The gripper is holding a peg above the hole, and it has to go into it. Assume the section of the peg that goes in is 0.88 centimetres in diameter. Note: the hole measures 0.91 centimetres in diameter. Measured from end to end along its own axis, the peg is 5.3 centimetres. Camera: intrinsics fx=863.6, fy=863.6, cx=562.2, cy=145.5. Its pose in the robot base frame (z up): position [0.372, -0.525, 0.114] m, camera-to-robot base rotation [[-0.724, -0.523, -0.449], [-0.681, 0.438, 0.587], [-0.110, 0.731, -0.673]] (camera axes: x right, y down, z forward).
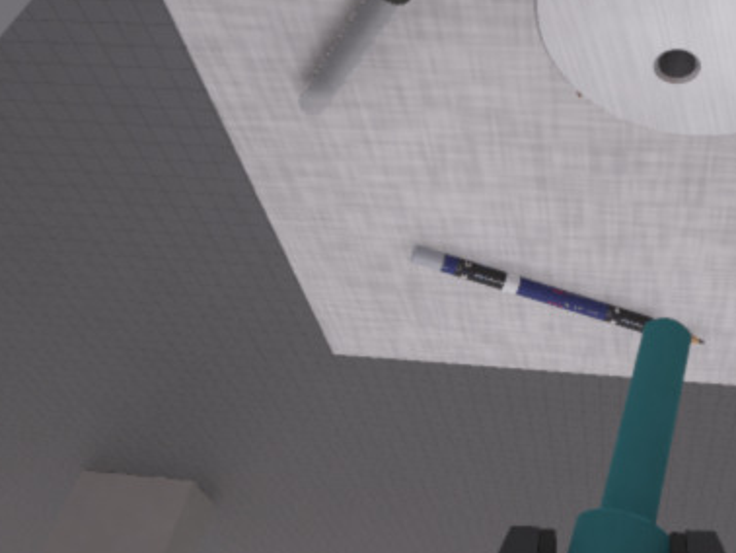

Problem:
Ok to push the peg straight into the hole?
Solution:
No. Tilt the peg's rear end 9° right and 3° farther from the camera, pivoting on its tip. Then slide it straight in.
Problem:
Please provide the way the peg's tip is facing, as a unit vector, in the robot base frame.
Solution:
[-0.14, -0.08, -0.99]
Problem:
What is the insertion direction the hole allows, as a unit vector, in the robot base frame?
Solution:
[0.00, 0.00, -1.00]
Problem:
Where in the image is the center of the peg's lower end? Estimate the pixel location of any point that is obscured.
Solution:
(668, 327)
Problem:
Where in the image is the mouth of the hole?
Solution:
(677, 66)
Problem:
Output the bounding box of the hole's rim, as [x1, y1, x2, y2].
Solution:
[657, 52, 696, 81]
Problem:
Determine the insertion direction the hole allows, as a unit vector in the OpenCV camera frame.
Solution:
[0.11, -0.73, 0.67]
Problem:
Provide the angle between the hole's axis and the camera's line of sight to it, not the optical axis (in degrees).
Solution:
42°
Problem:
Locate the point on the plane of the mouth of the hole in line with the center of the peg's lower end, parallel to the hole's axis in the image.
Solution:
(677, 66)
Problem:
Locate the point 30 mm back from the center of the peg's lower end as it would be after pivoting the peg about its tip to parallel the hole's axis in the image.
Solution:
(663, 494)
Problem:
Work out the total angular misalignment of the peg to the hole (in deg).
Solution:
9°
